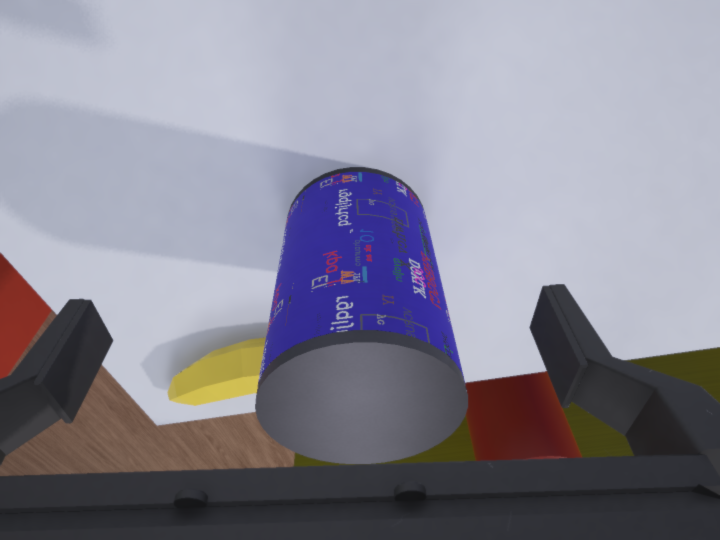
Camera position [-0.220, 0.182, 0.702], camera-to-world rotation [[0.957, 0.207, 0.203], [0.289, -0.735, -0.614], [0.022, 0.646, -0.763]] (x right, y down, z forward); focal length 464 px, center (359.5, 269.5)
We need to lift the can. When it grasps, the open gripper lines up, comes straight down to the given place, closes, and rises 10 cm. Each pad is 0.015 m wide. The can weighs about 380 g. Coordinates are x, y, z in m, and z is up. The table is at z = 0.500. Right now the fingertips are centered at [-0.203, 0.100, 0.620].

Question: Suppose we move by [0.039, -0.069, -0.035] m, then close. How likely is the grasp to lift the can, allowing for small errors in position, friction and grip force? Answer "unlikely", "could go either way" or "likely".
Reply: likely
